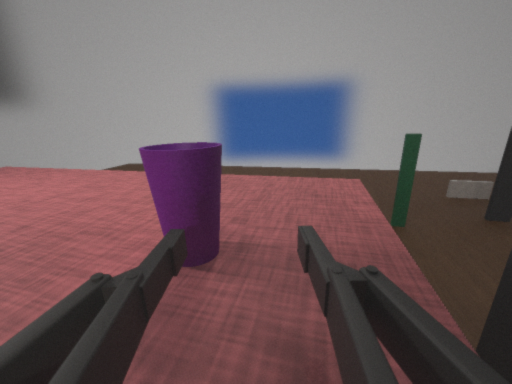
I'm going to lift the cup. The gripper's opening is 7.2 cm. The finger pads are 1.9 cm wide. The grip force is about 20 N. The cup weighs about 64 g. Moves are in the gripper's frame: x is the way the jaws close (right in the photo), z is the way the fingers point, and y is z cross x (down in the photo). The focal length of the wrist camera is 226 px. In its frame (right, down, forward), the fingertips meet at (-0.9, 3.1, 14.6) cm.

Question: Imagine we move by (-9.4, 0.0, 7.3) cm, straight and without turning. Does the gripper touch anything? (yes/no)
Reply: yes
